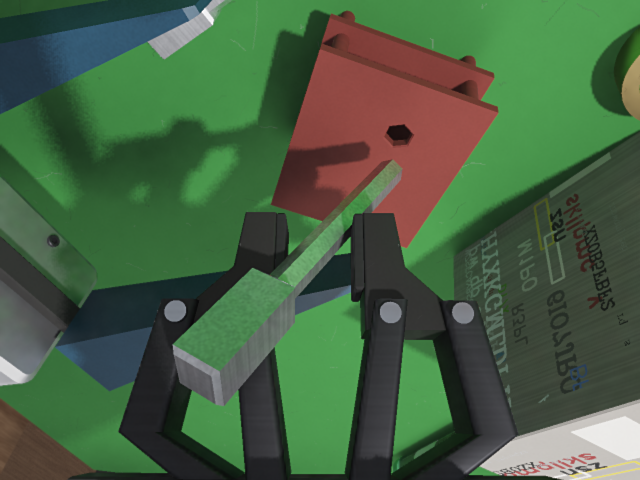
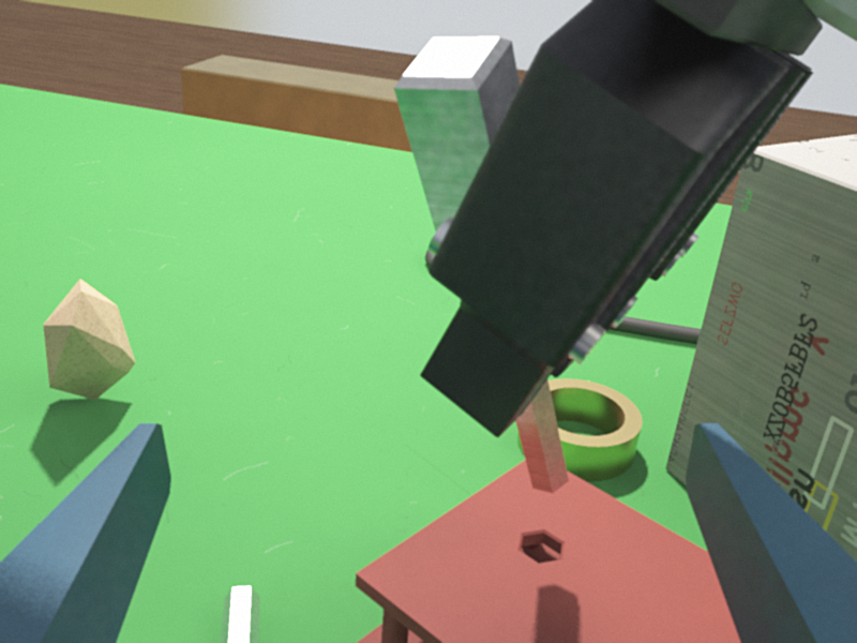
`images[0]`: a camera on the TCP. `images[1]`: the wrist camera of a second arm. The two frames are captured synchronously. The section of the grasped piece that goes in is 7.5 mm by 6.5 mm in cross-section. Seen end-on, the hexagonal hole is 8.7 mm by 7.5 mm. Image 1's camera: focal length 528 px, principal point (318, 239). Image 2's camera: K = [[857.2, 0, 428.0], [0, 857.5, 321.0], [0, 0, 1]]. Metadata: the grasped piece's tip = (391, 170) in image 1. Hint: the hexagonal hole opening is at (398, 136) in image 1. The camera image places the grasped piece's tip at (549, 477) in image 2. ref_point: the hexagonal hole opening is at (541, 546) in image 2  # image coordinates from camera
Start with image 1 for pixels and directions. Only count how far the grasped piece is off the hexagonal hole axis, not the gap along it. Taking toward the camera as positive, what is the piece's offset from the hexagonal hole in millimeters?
1 mm
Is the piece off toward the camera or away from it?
toward
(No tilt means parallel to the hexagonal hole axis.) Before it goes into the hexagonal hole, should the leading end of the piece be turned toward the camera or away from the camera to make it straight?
toward
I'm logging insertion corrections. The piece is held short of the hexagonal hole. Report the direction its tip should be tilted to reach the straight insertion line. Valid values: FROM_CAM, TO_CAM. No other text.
TO_CAM
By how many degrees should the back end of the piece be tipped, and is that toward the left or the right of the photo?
22°, toward the right.
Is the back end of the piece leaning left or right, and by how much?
Left, 22°
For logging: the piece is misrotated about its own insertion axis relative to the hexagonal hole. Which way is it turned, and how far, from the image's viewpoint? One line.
counterclockwise 17 degrees
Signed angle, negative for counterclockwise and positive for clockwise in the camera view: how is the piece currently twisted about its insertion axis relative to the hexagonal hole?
-17°
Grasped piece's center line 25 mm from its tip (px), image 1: (349, 215)
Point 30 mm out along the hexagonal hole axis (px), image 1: (391, 205)
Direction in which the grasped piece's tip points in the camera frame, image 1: [0.51, -0.54, 0.67]
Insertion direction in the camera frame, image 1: [0.16, -0.74, 0.66]
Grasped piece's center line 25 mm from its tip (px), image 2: (527, 386)
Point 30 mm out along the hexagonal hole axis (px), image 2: (565, 413)
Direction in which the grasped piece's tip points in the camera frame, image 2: [0.23, 0.70, 0.68]
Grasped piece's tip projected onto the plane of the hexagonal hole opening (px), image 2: (536, 547)
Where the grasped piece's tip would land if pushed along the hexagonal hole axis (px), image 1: (395, 134)
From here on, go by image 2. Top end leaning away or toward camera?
toward
